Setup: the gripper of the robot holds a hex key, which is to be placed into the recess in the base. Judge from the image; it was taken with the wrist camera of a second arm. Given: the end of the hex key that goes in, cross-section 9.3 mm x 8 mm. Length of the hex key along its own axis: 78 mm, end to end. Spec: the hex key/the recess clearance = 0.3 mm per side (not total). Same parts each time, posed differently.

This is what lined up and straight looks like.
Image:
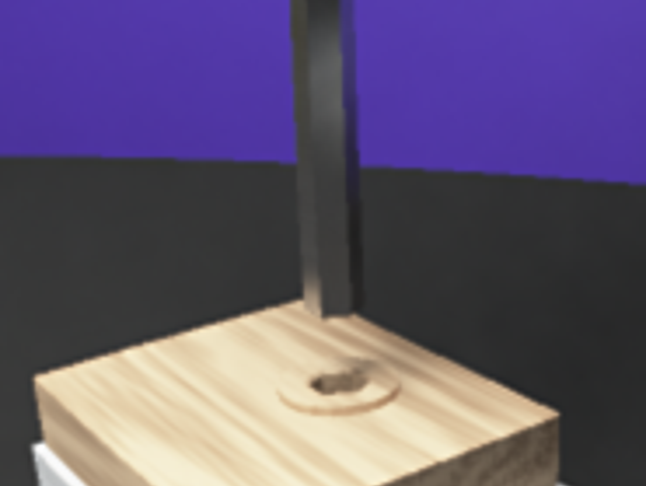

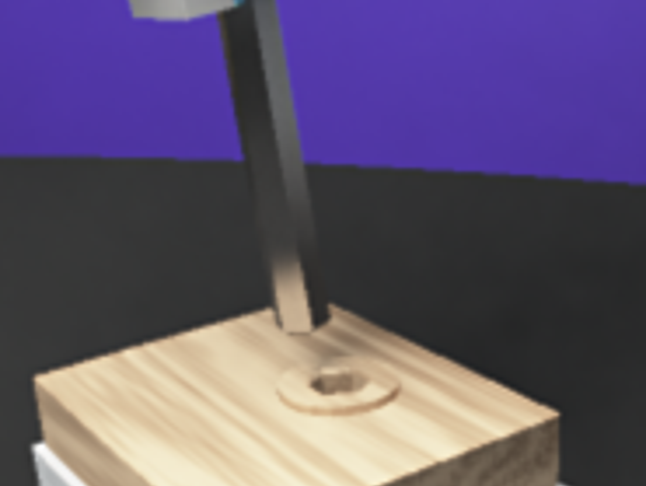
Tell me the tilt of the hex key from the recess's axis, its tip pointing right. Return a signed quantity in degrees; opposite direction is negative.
7

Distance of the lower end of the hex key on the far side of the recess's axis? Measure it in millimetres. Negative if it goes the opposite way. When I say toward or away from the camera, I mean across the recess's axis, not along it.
6.3
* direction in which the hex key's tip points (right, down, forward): [0.11, 0.87, 0.48]

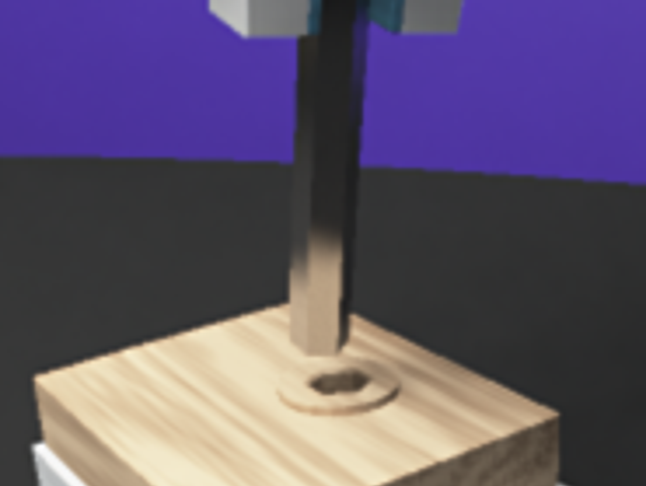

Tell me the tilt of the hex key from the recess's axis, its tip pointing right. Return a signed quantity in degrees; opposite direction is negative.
-4

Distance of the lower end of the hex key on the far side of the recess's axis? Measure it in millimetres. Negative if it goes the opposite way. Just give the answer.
-1.7

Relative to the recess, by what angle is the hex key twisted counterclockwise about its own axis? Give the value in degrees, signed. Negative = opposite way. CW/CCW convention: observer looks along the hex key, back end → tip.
1
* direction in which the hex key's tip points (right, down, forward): [-0.12, 0.76, 0.64]

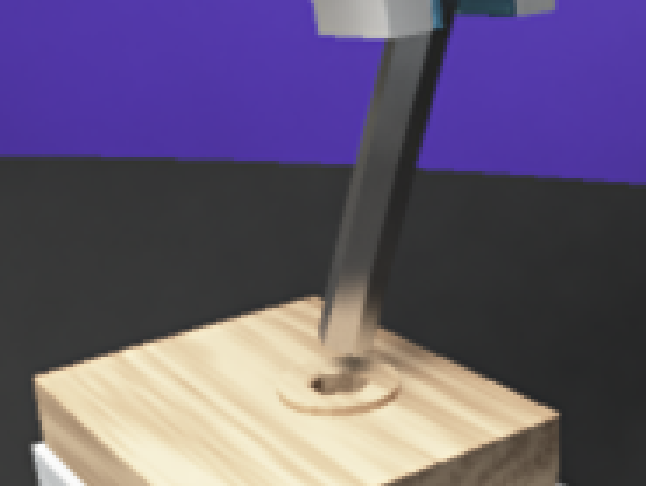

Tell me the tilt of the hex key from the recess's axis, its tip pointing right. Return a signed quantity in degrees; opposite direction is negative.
-15

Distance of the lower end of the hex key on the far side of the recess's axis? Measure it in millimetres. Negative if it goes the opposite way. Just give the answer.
5.9
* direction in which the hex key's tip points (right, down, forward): [-0.26, 0.86, 0.44]
